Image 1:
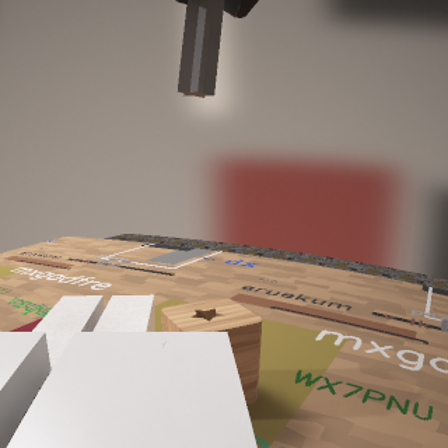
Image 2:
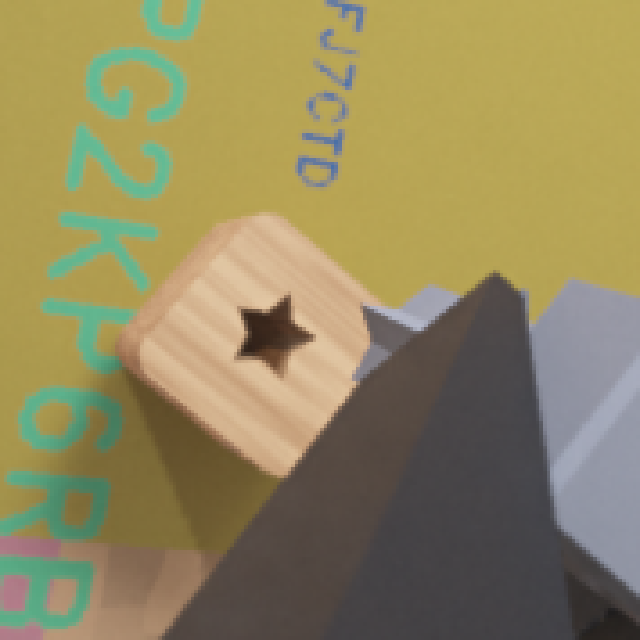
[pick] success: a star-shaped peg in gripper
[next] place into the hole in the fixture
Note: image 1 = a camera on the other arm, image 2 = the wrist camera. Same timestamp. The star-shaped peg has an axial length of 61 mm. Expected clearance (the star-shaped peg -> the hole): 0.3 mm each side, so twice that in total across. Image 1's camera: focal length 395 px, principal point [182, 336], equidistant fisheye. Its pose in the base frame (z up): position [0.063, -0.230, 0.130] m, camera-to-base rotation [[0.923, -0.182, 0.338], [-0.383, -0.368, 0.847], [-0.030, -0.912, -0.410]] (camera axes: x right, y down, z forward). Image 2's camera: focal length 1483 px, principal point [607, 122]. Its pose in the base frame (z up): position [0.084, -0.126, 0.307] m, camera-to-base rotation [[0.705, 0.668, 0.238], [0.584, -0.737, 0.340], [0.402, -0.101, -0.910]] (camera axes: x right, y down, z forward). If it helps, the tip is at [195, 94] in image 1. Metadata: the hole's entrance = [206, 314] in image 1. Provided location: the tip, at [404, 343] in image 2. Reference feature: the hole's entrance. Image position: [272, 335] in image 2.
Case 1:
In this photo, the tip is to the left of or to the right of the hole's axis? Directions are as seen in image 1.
Left

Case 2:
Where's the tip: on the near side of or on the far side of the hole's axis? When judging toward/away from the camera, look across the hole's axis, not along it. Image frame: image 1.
Near side

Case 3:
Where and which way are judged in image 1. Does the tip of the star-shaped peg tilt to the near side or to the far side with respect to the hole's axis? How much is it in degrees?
1 deg to the far side

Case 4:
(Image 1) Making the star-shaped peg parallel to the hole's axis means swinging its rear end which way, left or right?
Left

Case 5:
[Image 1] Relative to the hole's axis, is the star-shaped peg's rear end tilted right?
Yes
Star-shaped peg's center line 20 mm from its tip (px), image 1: [200, 41]
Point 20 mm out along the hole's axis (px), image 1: [206, 263]
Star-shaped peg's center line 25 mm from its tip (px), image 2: [492, 388]
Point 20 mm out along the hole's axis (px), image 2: [300, 340]
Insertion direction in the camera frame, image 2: [-0.40, 0.10, 0.91]
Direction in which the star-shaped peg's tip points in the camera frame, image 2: [-0.43, -0.02, 0.90]
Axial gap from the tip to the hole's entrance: 81 mm
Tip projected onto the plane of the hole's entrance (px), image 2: [257, 324]
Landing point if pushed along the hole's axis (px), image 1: [200, 315]

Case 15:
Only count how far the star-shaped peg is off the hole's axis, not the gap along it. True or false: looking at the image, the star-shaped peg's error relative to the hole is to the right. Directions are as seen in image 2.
False

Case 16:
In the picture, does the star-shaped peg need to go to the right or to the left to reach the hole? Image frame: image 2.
It needs to go to the right.
